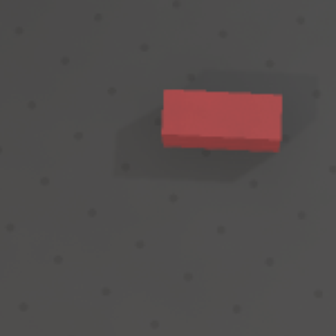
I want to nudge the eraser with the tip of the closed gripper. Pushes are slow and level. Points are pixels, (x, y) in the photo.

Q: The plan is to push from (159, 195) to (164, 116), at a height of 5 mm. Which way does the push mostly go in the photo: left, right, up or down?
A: up

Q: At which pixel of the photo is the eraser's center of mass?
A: (222, 121)

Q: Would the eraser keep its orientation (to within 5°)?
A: No.
